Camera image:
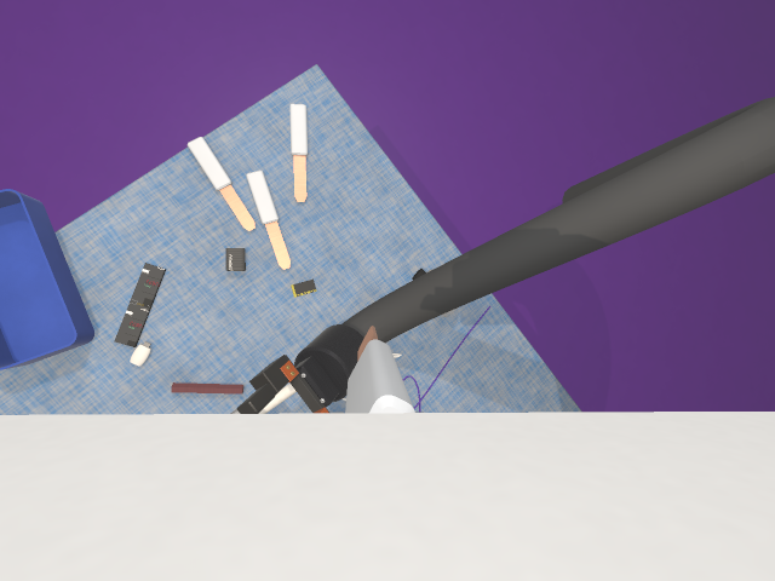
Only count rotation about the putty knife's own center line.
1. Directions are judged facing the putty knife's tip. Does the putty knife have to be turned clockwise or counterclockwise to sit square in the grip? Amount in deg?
Clockwise, 28°
